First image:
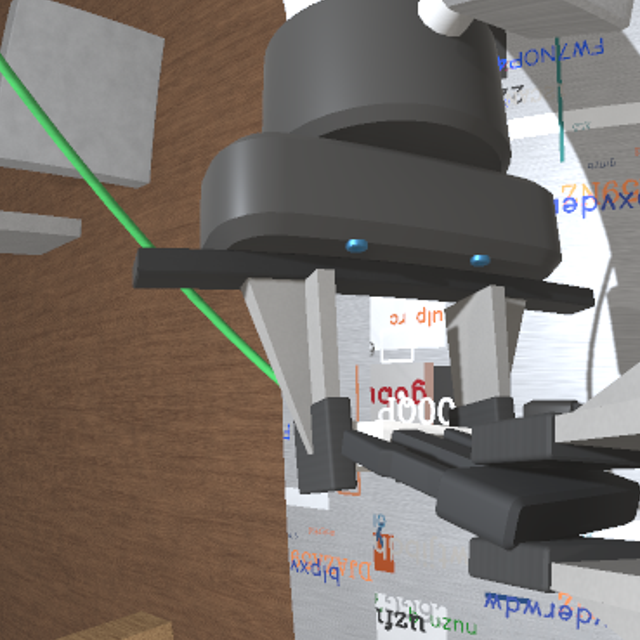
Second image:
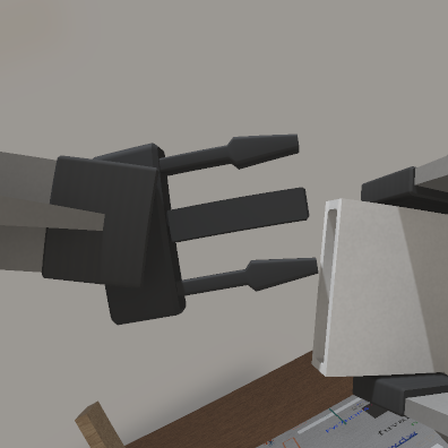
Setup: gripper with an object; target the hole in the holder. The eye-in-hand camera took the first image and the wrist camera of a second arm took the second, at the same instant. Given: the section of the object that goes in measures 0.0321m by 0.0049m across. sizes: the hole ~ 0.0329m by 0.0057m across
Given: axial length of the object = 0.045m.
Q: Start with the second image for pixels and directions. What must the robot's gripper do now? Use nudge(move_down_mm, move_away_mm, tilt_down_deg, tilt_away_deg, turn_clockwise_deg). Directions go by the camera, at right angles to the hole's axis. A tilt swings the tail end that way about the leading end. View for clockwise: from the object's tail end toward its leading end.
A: nudge(16.9, 0.6, -14, -14, 3)
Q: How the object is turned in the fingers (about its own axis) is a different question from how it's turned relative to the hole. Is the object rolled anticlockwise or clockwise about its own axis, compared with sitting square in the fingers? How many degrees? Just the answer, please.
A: 6° anticlockwise
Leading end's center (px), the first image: x=401, y=441
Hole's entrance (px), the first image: x=457, y=449
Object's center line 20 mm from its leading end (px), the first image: x=473, y=469
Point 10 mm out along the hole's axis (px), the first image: x=483, y=449
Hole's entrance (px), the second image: x=325, y=286
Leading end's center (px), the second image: x=307, y=203
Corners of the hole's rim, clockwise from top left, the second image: x=328, y=209, x=337, y=208, x=323, y=365, x=315, y=358
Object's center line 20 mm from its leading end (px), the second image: x=211, y=219
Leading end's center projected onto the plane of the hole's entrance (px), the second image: x=333, y=206
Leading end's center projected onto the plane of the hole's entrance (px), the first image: x=388, y=441
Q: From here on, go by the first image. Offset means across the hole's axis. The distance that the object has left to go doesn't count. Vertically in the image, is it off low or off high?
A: High
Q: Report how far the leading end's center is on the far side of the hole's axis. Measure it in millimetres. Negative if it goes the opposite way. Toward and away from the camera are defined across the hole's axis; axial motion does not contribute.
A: -17
